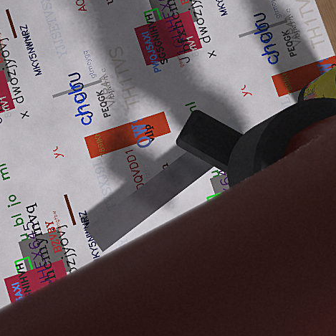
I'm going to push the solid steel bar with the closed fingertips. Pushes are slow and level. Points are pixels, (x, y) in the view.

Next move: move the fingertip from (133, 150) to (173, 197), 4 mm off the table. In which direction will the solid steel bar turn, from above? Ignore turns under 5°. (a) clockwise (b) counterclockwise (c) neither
b
